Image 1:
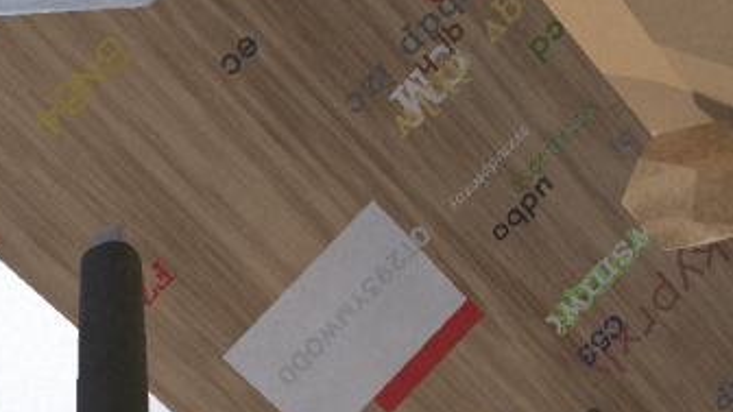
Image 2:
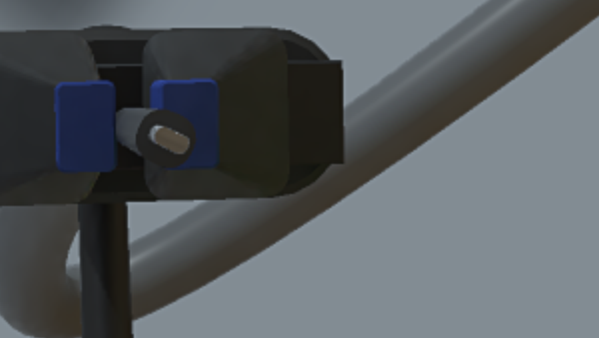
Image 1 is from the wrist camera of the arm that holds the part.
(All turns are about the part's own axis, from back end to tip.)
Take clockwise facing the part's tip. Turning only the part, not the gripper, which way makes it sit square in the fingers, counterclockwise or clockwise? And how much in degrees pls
Counterclockwise, 26°
